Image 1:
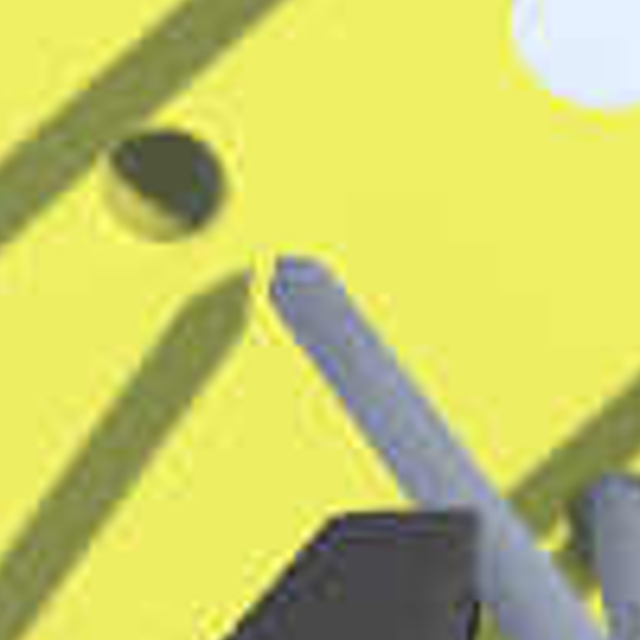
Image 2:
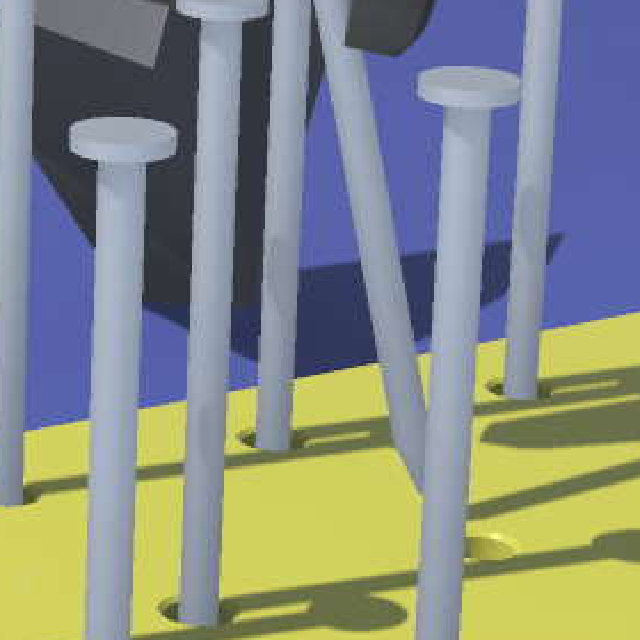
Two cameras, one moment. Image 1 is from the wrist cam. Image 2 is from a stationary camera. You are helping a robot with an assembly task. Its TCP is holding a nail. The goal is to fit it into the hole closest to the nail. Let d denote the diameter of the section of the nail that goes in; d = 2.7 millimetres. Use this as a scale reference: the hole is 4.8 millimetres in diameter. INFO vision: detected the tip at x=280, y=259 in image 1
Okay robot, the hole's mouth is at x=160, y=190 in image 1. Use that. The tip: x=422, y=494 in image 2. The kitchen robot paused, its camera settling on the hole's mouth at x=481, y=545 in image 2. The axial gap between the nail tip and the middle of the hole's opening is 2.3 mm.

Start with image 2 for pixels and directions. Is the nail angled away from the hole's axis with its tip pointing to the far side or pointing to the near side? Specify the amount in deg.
near side, 2°
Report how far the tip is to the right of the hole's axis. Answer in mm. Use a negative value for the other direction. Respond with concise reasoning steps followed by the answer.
Tip at x=422, y=494, hole at x=481, y=545
Gap along the axis ≈ 2.3 mm
Pushed straight in, it lands at x=420, y=524
Its miss has a component of 61.6 px left
Scale that way ≈ 14.5 px/mm
Offset = 61.6 / 14.5 = 4.2 mm
So: -4.2
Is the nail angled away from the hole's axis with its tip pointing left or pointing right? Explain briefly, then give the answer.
Tip at x=422, y=494
30 mm back along its center line: x=349, y=86
If it were straight, that would be at x=445, y=84
The difference has a component of 96.6 px left
At about 14.75 px/mm, that's 96.6 / 14.75 = 6.5 mm
Its back end leans asin(6.5 / 30) = 13° that way, so its tip points right
So: right
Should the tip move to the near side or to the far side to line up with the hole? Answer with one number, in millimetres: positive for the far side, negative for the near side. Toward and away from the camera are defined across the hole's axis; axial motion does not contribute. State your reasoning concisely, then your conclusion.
Image 2: tip at x=422, y=494, hole at x=481, y=545
Image 1: tip at x=280, y=259, hole at x=160, y=190
Let g be the gap along the axis, d the offset away from image 2's camera, and s the offset to the right in image 2
s ≈ -4.3 mm
In image 2 it looks 3.2 mm out along the axis: 0.93 g + 0.37 d = 3.2
In image 1 it looks 2.3 mm out along the axis: 0.3 g + 0.91 d + 0.29 s = 2.3
Solving: g = 2.2 mm, d = 3.2 mm
So: -3.2
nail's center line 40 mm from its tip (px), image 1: x=551, y=630
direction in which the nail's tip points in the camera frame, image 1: [-0.36, -0.33, 0.87]
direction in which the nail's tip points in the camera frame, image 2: [0.20, 0.96, 0.18]
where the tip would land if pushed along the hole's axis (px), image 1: x=280, y=242
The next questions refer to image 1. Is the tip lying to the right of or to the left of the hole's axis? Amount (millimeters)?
right, 4.9 mm
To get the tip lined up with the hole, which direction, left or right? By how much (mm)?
left, 4.9 mm
